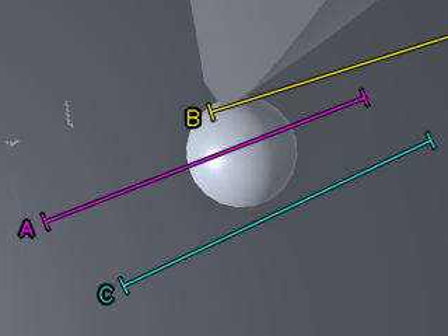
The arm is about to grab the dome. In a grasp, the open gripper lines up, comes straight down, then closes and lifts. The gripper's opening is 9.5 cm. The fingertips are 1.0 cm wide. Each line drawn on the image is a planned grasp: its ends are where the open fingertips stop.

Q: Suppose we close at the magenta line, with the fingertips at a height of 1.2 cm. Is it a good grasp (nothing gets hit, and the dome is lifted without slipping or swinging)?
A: No
